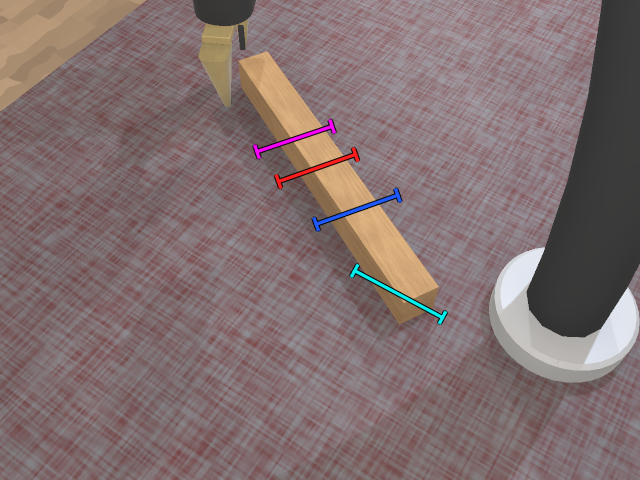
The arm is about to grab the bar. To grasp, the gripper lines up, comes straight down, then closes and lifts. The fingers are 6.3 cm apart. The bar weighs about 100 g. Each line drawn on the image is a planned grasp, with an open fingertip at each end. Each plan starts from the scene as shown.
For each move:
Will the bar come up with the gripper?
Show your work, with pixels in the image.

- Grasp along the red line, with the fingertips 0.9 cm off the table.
Open fingertips: (278, 181) and (355, 154)
Way in: clear.
The fingers overlap it by 1.8 cm from their tips.
Width at the pads: 2.5 cm
Once gripped, the pads press on it head-on.
Weight: about 100 g
Center of mass: (325, 172), 1.0 cm horizontally from the middle of where it's gripped
The pads can hold that.
Answer: Yes

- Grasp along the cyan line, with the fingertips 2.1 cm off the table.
Open fingertips: (354, 270) and (442, 317)
Way in: clear.
The fingers overlap it by 0.6 cm from their tips.
They meet a corner or a slope.
That's too steep for friction to hold.
Answer: No
